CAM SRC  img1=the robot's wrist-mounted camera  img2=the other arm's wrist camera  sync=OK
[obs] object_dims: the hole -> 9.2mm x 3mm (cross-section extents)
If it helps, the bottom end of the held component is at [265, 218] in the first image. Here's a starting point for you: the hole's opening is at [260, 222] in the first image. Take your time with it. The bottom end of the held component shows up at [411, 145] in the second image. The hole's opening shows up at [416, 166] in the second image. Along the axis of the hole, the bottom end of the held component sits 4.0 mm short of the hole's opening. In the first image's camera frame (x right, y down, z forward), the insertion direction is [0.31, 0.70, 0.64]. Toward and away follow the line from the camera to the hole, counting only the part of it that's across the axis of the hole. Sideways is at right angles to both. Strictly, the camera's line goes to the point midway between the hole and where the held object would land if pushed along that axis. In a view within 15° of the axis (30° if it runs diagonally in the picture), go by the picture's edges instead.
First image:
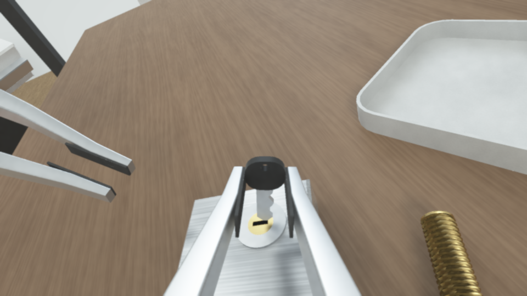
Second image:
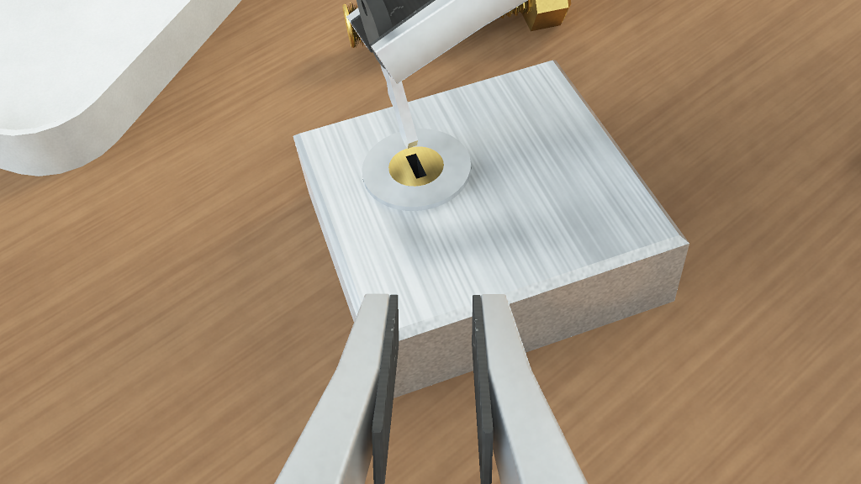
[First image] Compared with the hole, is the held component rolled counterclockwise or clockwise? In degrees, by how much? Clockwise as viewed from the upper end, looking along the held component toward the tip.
counterclockwise, 2 degrees
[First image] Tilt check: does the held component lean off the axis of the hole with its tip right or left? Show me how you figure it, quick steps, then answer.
Tip at [265, 218]
30 mm back along its center line: [265, 179]
If it were straight, that would be at [246, 183]
The difference has a component of 18.4 px right
At about 2.08 px/mm, that's 18.4 / 2.08 = 8.8 mm
Its upper end leans asin(8.8 / 30) = 17° that way, so its tip points left
Answer: left
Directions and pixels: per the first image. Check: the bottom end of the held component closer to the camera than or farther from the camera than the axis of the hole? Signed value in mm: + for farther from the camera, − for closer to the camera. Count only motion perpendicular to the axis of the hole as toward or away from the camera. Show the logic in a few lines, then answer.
The first image: tip at [265, 218], hole at [260, 222]
The second image: tip at [411, 145], hole at [416, 166]
Let g be the gap along the axis, d the offset away from the first image's camera, and s the offset to the right in the first image
s ≈ 3.6 mm
In the first image it looks 0.7 mm out along the axis: 0.61 g + 0.79 d - 0.01 s = 0.7
In the second image it looks 5.8 mm out along the axis: 0.71 g - 0.45 d + 0.55 s = 5.8
Solving: g = 4.0 mm, d = -2.2 mm
Answer: -2.2
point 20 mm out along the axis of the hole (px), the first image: [248, 201]
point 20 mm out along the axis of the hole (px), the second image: [408, 110]
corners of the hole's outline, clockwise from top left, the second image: [405, 156], [416, 153], [426, 175], [416, 179]
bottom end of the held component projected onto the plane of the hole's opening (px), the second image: [412, 155]
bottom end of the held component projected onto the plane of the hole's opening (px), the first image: [267, 222]
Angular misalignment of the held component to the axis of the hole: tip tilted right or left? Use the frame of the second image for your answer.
right
